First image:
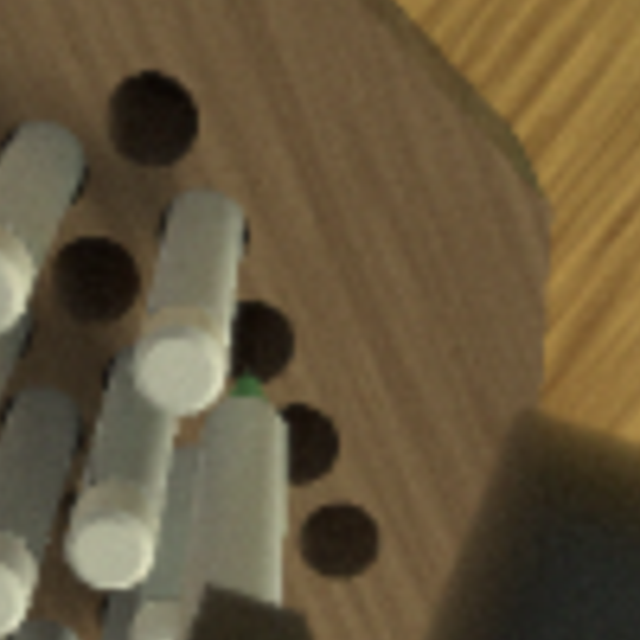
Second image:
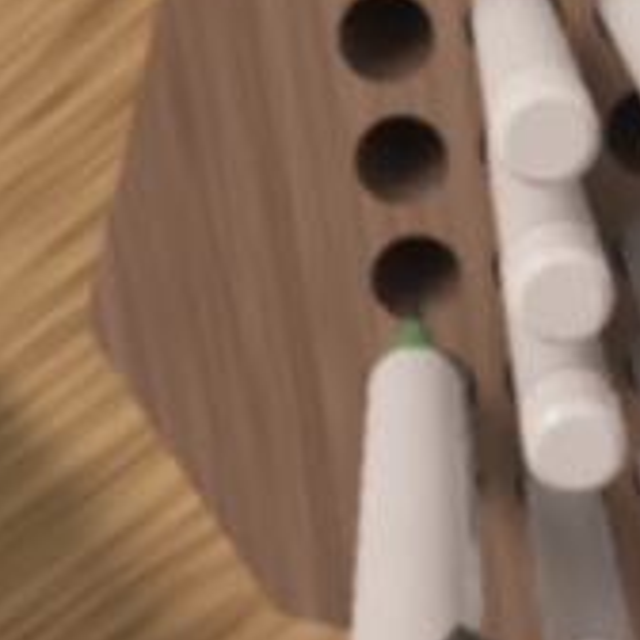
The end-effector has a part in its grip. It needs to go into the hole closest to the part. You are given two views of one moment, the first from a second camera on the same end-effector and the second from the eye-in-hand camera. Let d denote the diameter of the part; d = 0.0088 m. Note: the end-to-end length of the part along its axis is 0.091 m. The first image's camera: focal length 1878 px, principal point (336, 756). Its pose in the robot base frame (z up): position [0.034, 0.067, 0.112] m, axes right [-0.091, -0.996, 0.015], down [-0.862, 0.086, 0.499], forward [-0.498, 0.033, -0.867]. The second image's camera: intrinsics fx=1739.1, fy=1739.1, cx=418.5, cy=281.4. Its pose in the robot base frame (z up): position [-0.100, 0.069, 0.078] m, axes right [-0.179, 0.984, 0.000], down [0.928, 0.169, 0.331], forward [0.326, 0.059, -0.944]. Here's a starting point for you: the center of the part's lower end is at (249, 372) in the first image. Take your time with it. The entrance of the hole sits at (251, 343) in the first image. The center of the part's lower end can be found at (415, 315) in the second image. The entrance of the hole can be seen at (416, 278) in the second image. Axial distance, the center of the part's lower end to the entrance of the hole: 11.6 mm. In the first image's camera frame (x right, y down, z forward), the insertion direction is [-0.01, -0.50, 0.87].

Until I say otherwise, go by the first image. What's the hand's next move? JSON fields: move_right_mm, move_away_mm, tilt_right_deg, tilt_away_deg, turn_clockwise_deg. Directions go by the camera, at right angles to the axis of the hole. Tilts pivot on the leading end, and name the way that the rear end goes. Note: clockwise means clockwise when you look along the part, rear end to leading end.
{"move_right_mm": 0.0, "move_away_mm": 0.2, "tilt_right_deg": 0, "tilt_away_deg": 0, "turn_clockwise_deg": 0}
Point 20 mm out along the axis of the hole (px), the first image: (247, 398)
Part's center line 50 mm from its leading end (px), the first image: (235, 546)
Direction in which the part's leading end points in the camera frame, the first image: [-0.01, -0.50, 0.87]
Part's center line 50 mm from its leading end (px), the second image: (414, 530)
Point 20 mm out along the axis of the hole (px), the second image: (416, 342)
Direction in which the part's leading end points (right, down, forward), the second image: [0.00, -0.33, 0.94]
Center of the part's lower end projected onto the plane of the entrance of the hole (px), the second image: (416, 279)
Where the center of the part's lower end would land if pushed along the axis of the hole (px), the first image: (251, 341)
